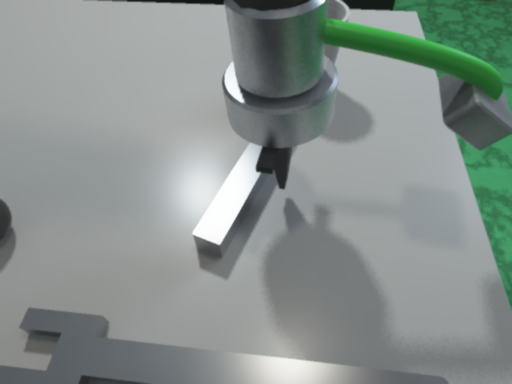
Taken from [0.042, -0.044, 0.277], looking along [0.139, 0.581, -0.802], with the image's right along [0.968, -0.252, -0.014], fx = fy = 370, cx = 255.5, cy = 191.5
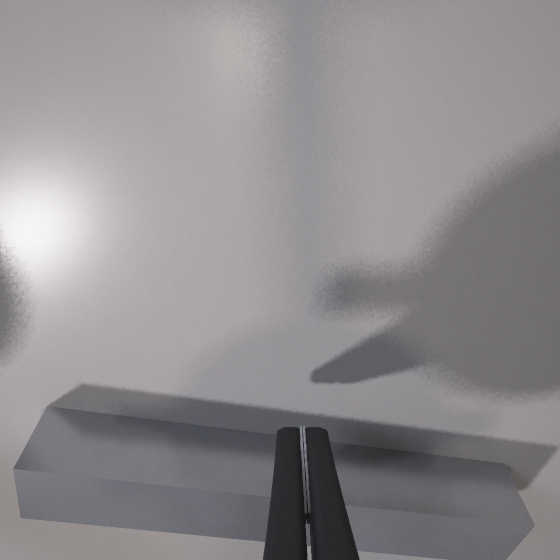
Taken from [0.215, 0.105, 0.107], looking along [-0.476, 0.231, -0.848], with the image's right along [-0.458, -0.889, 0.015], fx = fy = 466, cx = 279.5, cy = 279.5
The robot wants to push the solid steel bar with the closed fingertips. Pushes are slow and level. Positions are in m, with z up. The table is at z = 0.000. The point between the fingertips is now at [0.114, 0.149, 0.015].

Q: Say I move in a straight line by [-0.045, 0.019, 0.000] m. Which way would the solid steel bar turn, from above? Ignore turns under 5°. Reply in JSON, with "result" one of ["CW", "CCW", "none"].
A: {"result": "CW"}
